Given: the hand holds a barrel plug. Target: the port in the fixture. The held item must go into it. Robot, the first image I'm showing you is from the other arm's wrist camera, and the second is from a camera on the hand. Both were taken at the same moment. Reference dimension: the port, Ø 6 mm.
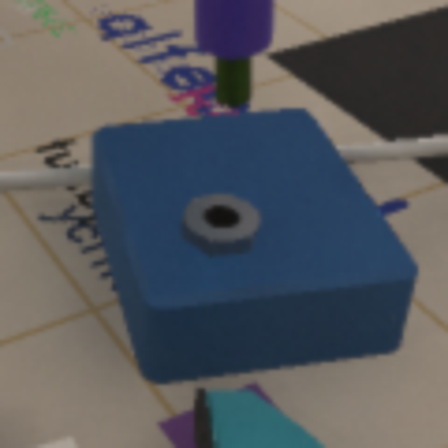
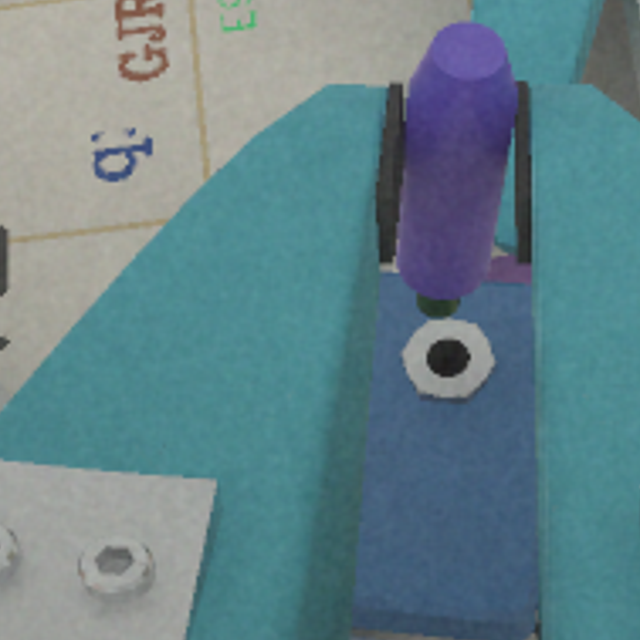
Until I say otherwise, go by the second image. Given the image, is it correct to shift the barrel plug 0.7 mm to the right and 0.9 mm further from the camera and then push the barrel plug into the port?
Not yet. Tilt the barrel plug's upper end 6° to the left and 3° nearer to the camera, pivoting on its bottom. Then make that move, and push it straight in.
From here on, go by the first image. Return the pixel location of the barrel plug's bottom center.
[232, 100]
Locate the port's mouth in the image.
[221, 217]
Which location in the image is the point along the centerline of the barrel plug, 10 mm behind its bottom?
[233, 43]
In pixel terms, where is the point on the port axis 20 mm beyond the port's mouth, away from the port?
[231, 109]
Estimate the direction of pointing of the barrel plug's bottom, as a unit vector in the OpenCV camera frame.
[0.08, 0.78, 0.62]
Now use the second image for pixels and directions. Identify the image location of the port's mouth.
[448, 357]
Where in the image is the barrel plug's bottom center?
[437, 302]
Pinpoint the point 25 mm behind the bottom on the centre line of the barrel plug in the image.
[450, 197]
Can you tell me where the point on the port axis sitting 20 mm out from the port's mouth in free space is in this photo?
[442, 298]
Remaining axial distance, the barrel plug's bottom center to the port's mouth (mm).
20.9 mm
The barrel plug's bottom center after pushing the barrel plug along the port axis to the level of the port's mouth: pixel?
[443, 364]
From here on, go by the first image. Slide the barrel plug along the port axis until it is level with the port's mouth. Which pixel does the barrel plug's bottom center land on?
[222, 212]
